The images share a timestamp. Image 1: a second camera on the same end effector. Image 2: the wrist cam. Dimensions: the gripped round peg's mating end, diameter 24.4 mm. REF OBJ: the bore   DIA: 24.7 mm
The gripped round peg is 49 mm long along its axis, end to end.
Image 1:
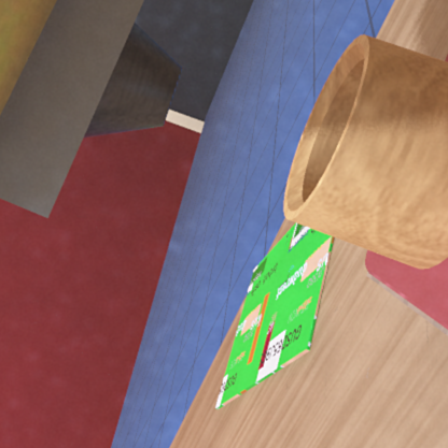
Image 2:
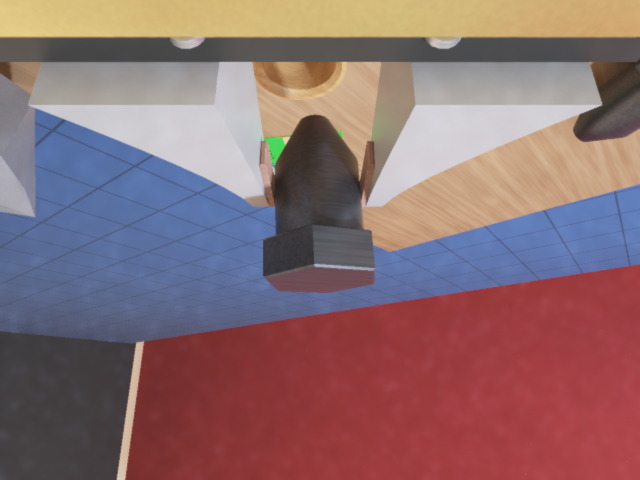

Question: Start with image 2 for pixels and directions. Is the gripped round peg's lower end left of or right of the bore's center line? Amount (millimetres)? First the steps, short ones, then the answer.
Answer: Tip at [314, 124], bore at [298, 68]
Gap along the axis ≈ 23.9 mm
Pushed straight in, it lands at [313, 63]
Its miss has a component of 14.7 px right
Scale that way ≈ 3.06 px/mm
Offset = 14.7 / 3.06 = 4.8 mm
Answer: right, 4.8 mm
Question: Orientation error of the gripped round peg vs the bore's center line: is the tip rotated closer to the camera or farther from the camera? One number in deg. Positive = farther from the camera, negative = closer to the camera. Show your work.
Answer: Tip at [314, 124]
30 mm back along its center line: [318, 215]
If it were straight, that would be at [315, 214]
The difference has a component of 1.4 px farther from the camera
At about 1.48 px/mm, that's 1.4 / 1.48 = 0.9 mm
Its back end leans asin(0.9 / 30) = 2° that way, so its tip points closer to the camera
Answer: -2
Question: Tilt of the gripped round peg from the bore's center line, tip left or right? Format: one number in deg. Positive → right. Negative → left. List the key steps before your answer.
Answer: Tip at [314, 124]
30 mm back along its center line: [318, 215]
If it were straight, that would be at [315, 214]
The difference has a component of 3.9 px right
At about 3.58 px/mm, that's 3.9 / 3.58 = 1.1 mm
Its back end leans asin(1.1 / 30) = 2° that way, so its tip points left
Answer: -2
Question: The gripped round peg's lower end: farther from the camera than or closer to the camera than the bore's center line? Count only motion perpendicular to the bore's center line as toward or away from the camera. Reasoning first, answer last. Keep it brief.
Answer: Image 2: tip at [314, 124], bore at [298, 68]
Image 1: tip at [172, 96], bore at [323, 128]
Let g be the gap along the axis, d the offset away from image 2's camera, and s the offset to the right in image 2
s ≈ 4.8 mm
In image 2 it looks 15.7 mm out along the axis: 0.73 g + 0.69 d - 0.02 s = 15.7
In image 1 it looks 22.7 mm out along the axis: 0.98 g + 0.17 d - 0.08 s = 22.7
Solving: g = 24.0 mm, d = -2.5 mm
Answer: closer
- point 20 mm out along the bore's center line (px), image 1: [202, 85]
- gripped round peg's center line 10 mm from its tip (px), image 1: [112, 78]
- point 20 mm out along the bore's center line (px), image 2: [298, 118]
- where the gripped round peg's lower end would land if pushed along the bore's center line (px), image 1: [320, 149]
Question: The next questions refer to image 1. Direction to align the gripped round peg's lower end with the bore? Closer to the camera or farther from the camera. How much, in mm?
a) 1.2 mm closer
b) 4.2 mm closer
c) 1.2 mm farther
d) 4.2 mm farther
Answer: d
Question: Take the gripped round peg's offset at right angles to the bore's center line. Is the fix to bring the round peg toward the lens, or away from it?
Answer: Away from the lens, 4.2 mm.
